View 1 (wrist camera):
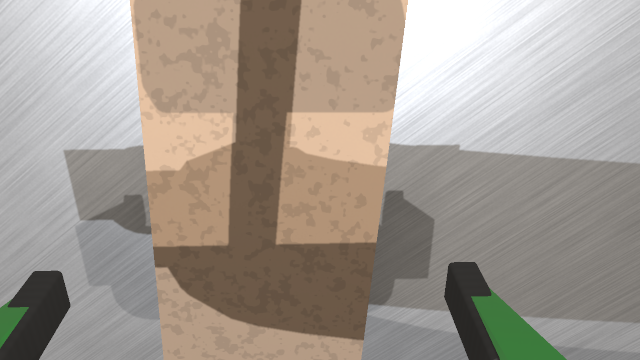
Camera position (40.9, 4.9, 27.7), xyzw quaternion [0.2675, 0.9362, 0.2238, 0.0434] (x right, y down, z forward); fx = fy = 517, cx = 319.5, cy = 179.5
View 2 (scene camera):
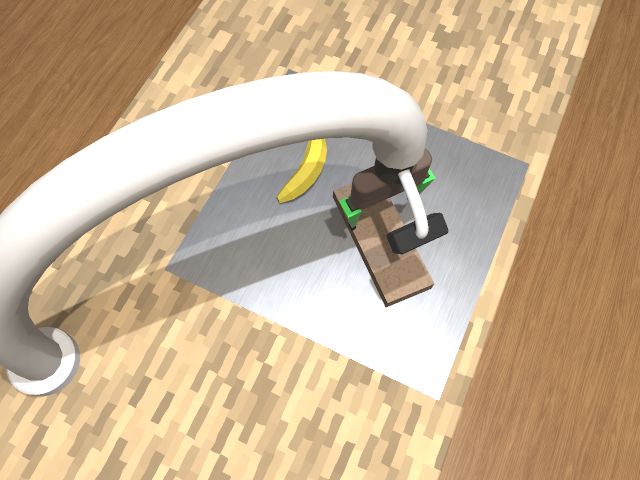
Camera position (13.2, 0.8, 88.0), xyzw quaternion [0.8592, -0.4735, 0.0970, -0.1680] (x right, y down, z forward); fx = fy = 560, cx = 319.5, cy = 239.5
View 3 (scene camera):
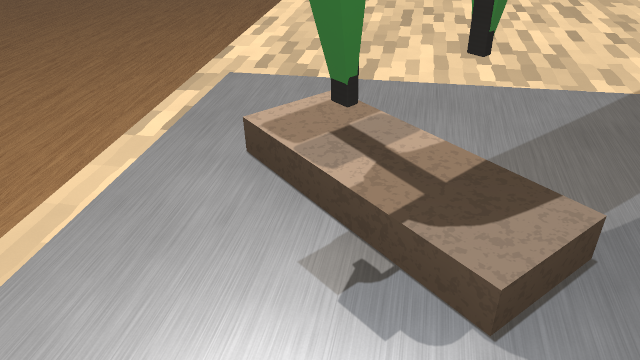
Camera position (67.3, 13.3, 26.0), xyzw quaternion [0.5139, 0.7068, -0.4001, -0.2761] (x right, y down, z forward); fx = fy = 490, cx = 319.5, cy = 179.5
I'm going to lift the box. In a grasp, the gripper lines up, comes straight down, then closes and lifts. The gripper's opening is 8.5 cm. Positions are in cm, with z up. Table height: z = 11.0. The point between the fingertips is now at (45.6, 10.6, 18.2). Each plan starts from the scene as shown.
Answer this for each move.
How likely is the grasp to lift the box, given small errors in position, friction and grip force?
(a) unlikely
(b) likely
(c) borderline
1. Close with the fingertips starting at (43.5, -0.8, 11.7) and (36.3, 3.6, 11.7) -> c
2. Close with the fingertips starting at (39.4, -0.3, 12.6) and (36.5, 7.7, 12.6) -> a
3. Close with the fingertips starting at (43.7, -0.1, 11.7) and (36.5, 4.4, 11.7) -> b
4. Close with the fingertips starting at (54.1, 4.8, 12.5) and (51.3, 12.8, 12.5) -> a
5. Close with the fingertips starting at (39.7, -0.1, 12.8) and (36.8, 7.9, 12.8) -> a
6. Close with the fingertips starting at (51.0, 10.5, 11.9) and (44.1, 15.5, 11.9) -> b
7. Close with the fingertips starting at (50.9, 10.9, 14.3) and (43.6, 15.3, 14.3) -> a
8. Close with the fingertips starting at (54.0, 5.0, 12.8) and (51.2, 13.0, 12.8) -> a
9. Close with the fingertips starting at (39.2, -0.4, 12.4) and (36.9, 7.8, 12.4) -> a
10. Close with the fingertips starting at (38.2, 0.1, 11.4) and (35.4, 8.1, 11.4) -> a
